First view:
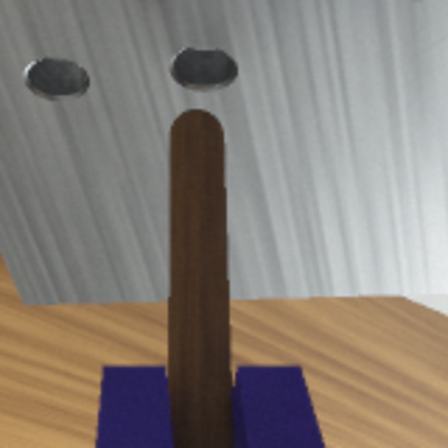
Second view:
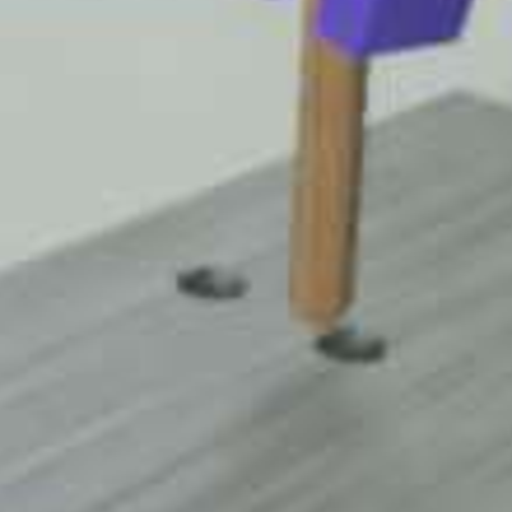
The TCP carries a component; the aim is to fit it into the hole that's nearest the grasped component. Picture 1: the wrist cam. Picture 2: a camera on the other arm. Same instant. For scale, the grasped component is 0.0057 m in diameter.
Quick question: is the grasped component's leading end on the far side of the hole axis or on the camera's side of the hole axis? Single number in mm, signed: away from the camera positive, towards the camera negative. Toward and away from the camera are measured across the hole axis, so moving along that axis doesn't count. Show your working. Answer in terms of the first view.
The first view: tip at (196, 113), hole at (203, 69)
The second view: tip at (319, 321), hole at (350, 344)
Let g be the gap along the axis, d the offset away from the first view's camera, and s the offset to the right in the first view
s ≈ -0.6 mm
In the first view it looks 4.6 mm out along the axis: 0.76 g + 0.65 d = 4.6
In the second view it looks 1.6 mm out along the axis: 0.89 g - 0.33 d - 0.3 s = 1.6
Solving: g = 2.9 mm, d = 3.6 mm
=> 3.6
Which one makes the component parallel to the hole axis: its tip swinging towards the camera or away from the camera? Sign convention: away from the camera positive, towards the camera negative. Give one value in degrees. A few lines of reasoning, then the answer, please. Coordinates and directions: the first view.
Tip at (196, 113)
30 mm back along its center line: (200, 403)
If it were straight, that would be at (189, 385)
The difference has a component of 19.4 px away from the camera
At about 5.7 px/mm, that's 19.4 / 5.7 = 3.4 mm
Its rear end leans asin(3.4 / 30) = 7° that way, so its tip points towards the camera
=> 7
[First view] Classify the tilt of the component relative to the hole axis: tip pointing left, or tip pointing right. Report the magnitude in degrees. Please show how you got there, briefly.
Tip at (196, 113)
30 mm back along its center line: (200, 403)
If it were straight, that would be at (189, 385)
The difference has a component of 11.4 px right
At about 11.4 px/mm, that's 11.4 / 11.4 = 1.0 mm
Its rear end leans asin(1.0 / 30) = 2° that way, so its tip points left
=> Left, 2 degrees
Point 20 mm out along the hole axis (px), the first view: (200, 234)
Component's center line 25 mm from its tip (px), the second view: (335, 62)
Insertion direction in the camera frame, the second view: [-0.11, 0.95, 0.30]
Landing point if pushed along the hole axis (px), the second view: (315, 351)
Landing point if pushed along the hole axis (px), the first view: (196, 91)
